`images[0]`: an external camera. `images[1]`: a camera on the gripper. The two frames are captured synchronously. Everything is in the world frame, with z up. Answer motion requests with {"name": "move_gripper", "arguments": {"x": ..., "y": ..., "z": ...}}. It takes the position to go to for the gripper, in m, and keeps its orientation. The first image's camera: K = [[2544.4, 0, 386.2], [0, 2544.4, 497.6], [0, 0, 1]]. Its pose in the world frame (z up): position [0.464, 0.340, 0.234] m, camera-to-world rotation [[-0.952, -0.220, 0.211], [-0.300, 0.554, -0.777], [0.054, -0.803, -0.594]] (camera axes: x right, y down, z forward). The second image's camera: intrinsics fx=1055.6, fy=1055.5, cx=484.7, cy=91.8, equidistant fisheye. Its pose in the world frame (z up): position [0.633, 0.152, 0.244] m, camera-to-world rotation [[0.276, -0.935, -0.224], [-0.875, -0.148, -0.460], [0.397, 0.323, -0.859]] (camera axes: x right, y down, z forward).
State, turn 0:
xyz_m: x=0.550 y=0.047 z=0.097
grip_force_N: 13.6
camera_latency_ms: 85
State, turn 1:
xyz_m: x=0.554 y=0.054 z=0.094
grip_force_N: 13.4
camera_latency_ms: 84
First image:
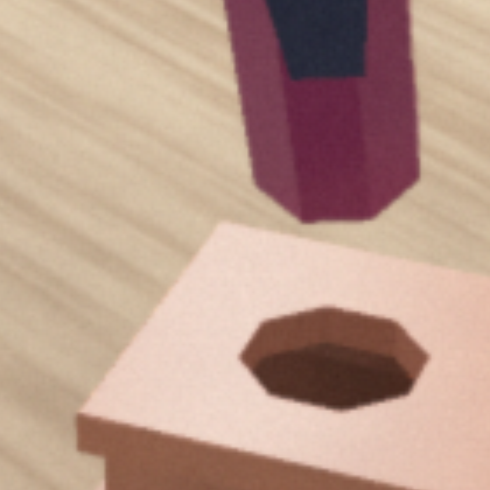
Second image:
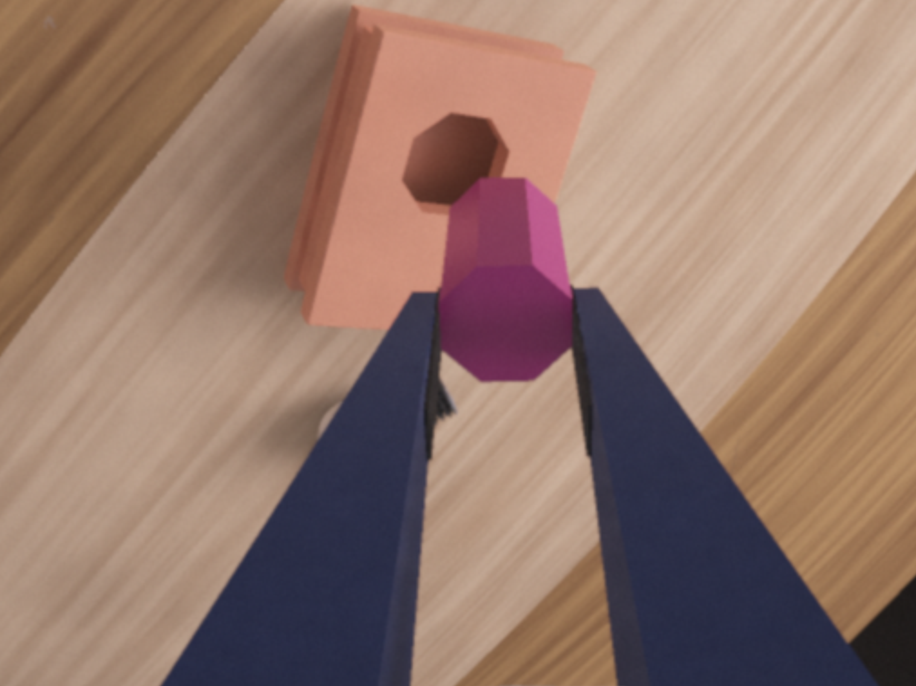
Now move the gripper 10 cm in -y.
{"name": "move_gripper", "arguments": {"x": 0.554, "y": -0.046, "z": 0.094}}
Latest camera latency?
84 ms
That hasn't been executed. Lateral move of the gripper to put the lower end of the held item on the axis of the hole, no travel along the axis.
{"name": "move_gripper", "arguments": {"x": 0.554, "y": 0.050, "z": 0.094}}
